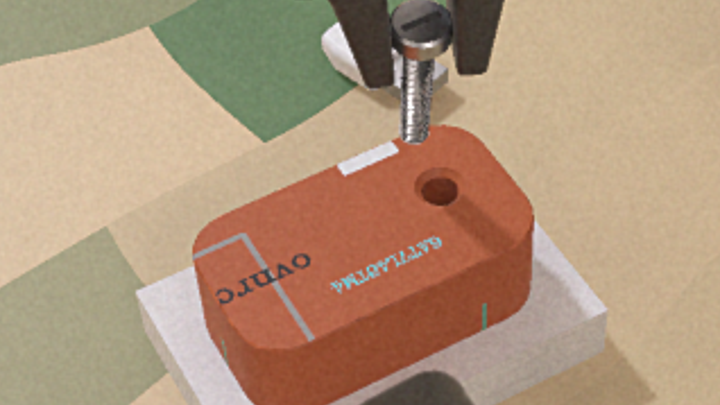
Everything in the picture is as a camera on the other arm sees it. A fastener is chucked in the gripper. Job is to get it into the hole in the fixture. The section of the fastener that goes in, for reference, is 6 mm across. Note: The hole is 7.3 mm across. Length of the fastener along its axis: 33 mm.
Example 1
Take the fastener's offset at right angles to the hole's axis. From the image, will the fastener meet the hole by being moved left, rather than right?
No
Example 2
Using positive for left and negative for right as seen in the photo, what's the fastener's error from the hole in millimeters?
+5 mm
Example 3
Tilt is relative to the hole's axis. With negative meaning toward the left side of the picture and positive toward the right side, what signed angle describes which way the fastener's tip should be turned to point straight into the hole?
+4°
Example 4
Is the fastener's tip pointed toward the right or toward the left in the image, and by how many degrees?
Toward the left, 4°
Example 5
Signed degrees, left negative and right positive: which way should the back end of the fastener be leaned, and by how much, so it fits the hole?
-4°
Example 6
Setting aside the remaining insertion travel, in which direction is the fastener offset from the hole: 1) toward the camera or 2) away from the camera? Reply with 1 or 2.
2
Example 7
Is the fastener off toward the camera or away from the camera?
away from the camera
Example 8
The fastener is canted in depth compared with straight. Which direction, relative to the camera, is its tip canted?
Away from the camera
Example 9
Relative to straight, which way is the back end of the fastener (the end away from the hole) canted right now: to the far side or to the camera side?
Camera side
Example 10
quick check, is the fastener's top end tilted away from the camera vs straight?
no
